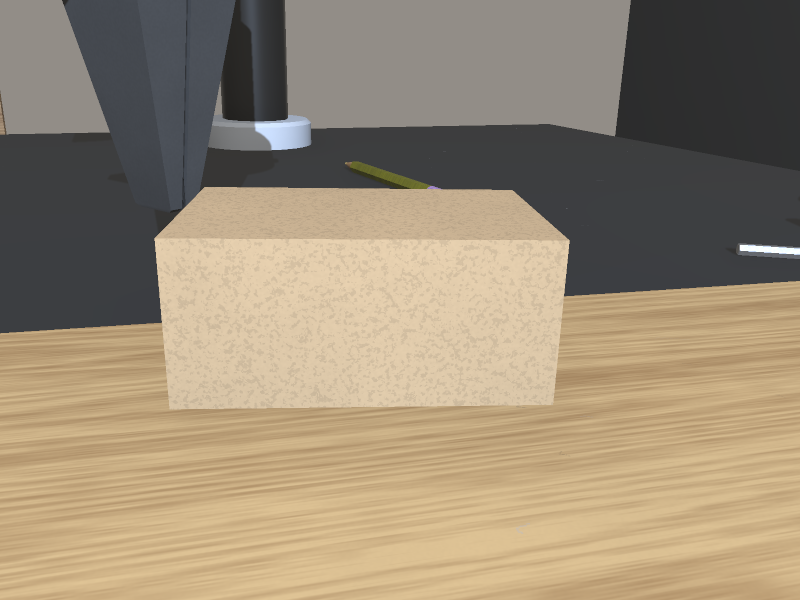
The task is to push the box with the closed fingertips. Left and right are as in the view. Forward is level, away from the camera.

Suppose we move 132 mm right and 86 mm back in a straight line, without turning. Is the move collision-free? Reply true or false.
false
